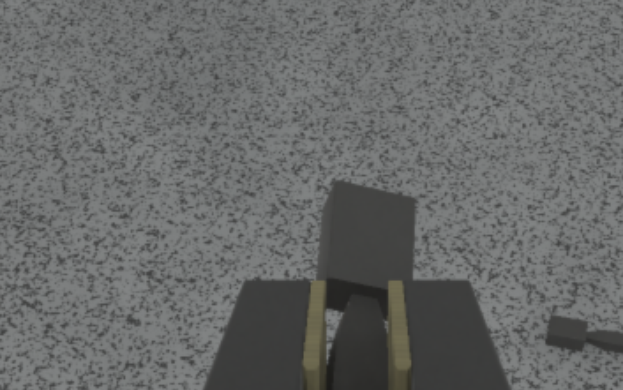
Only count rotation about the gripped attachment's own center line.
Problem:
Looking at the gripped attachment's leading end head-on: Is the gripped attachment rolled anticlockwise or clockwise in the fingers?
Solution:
Anticlockwise

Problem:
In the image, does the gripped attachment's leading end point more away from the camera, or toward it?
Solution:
Away
